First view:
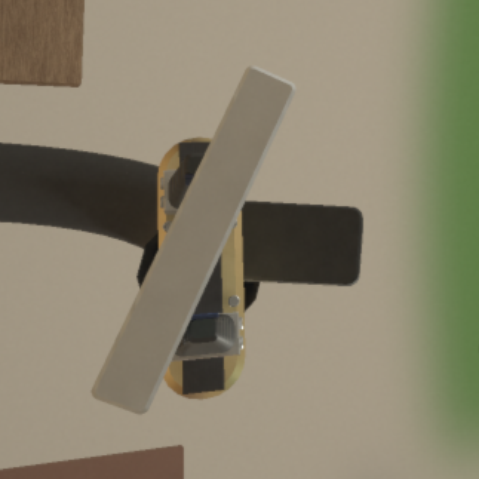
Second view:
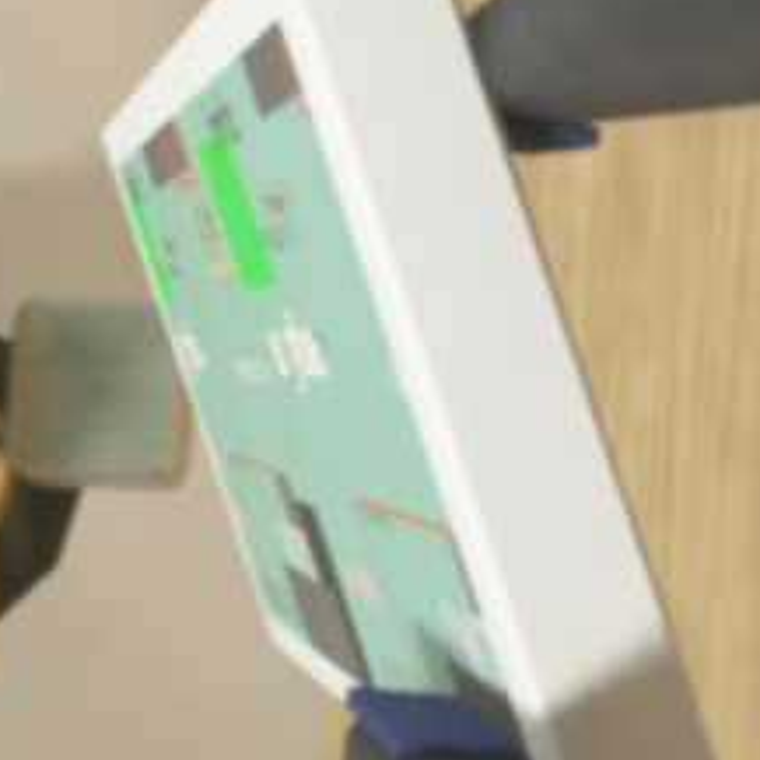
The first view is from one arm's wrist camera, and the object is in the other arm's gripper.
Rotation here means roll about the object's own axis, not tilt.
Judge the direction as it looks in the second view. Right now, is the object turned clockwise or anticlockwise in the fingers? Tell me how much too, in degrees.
anticlockwise, 26°
